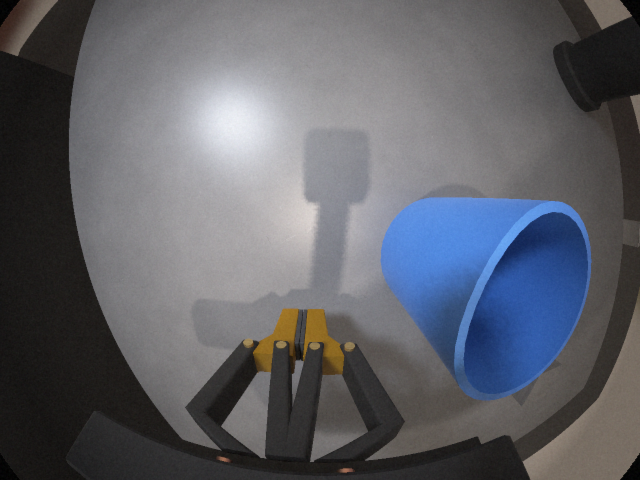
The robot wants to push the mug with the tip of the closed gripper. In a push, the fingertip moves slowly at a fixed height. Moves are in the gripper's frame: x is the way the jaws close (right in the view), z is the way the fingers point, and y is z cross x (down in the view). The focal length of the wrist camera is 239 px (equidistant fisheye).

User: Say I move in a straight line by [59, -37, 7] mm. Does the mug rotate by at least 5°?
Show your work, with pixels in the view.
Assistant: The push goes from [303, 318] to [412, 254].
In the view, it goes mostly right.
The center of mass is at [472, 276]. Projected to the push's height, it's at [461, 270].
The push's line passes above the center of mass.
Pushing right, above the center of mass, turns it clockwise.
Answer: Yes
